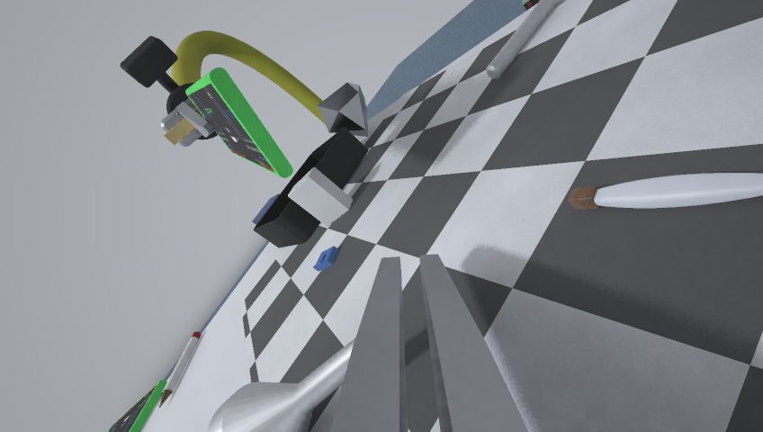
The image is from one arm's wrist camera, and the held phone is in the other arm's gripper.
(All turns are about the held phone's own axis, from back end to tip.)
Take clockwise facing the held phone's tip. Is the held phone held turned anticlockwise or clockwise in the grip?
Clockwise
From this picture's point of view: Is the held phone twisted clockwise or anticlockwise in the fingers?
Clockwise
